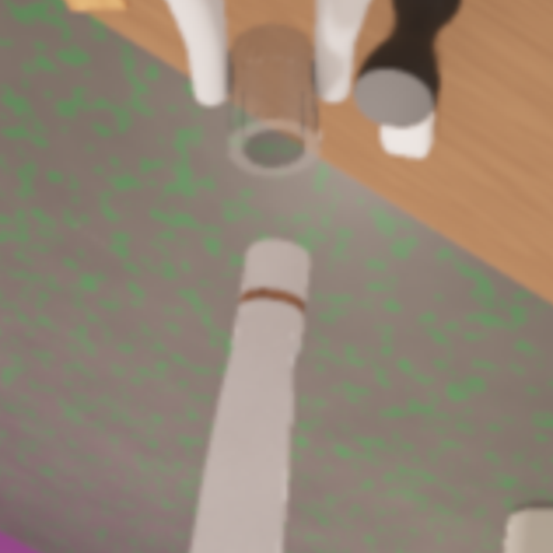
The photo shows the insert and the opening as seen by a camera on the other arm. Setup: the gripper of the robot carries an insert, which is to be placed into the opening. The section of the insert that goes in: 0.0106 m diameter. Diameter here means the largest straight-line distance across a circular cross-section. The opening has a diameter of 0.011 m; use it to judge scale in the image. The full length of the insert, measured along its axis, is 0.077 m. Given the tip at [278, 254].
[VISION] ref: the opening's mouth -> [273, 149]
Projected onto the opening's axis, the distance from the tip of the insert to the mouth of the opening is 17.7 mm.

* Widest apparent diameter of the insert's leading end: 59 px
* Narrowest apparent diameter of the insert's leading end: 27 px
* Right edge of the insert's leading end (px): [308, 257]
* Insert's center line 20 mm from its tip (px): [263, 371]
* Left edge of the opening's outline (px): [242, 150]
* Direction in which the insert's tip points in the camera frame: [0.11, -0.79, 0.60]
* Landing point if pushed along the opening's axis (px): [276, 169]
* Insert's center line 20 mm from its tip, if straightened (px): [281, 368]
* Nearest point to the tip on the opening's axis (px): [276, 234]
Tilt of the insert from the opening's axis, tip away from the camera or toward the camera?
Toward
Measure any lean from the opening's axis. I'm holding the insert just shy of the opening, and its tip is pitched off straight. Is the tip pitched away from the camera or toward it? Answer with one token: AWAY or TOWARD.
TOWARD
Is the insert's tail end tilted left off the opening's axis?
Yes
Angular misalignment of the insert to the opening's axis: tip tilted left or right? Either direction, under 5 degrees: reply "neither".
Right
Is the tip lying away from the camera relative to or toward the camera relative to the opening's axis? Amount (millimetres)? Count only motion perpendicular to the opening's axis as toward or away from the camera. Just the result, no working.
6.1 mm away
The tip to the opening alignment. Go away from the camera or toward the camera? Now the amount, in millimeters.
6.1 mm toward
